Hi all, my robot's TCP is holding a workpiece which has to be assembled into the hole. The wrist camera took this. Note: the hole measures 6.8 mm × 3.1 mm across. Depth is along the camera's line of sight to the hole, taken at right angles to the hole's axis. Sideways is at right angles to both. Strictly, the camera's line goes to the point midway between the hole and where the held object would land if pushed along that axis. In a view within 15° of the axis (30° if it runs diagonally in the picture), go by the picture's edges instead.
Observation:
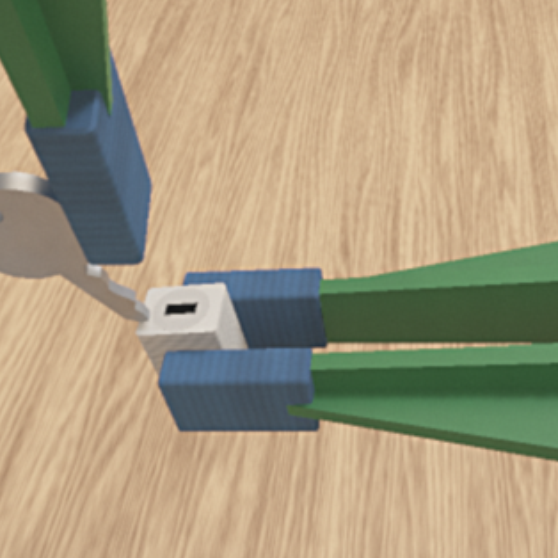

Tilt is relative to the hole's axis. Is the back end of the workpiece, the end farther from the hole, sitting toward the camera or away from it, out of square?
Toward the camera

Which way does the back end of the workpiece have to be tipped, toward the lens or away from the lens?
Away from the lens

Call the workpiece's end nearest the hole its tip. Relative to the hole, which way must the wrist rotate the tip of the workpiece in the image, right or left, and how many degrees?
Left, 21 degrees

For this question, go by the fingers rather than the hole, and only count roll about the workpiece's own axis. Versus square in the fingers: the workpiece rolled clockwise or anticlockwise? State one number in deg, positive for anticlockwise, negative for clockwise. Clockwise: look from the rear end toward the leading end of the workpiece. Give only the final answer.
3
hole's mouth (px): (180, 309)
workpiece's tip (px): (146, 316)
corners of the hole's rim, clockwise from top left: (166, 304), (198, 302), (195, 313), (163, 315)
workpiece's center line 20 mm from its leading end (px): (78, 268)
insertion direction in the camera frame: [0.19, 0.60, 0.78]
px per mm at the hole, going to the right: 5.0
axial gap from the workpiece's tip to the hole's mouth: 1.5 mm
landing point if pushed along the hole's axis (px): (148, 321)
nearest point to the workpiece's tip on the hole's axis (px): (178, 303)
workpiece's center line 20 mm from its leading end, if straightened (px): (109, 241)
